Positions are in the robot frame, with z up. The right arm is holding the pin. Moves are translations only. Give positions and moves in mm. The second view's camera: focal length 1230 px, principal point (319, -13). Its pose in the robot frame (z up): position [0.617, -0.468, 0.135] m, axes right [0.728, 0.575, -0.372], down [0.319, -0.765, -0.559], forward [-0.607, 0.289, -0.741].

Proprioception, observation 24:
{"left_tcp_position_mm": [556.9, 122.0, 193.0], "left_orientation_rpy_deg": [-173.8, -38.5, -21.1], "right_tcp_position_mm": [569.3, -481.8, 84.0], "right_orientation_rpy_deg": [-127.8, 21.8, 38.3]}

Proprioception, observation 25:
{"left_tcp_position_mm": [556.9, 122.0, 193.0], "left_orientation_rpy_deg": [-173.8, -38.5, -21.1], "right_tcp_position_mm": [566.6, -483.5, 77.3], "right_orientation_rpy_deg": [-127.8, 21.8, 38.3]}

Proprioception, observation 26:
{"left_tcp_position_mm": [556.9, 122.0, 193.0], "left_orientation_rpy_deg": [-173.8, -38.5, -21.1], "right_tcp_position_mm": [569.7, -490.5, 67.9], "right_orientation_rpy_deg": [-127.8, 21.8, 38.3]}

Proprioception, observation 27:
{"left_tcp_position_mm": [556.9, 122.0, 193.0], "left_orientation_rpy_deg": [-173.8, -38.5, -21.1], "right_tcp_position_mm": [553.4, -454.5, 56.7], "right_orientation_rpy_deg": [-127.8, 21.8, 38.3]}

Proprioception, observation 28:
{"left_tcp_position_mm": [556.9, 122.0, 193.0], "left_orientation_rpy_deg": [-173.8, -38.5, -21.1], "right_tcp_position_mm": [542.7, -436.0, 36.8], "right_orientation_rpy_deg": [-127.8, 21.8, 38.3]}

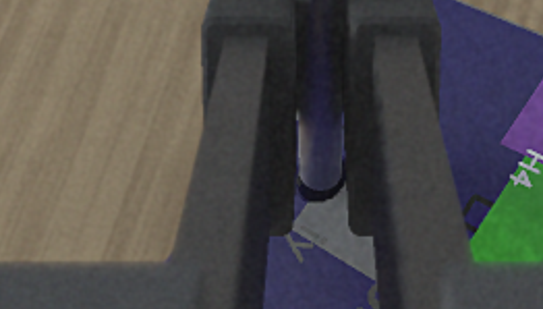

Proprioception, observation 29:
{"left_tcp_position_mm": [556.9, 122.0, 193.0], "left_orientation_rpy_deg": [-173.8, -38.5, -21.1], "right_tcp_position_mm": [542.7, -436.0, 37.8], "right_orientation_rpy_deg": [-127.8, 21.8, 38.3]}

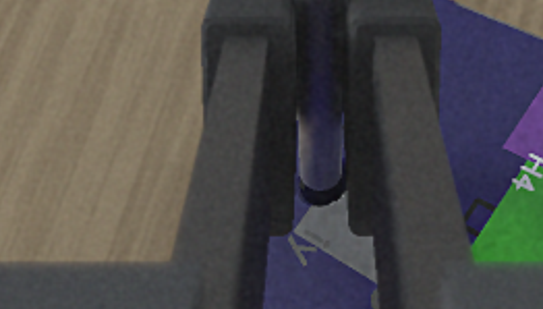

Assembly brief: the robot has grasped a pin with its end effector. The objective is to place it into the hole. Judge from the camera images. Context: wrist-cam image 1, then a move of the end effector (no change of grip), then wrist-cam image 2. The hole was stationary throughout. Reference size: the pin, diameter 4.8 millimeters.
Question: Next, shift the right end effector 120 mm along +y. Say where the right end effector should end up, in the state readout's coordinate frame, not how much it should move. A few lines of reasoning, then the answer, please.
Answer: Now at [542.7, -436.0, 37.8]
Move by [0.0, 120.0, 0.0]
x: 542.7 + 0.0 = 542.7
y: -436.0 + 120.0 = -316.0
z: 37.8 + 0.0 = 37.8
Final answer: [542.7, -316.0, 37.8]
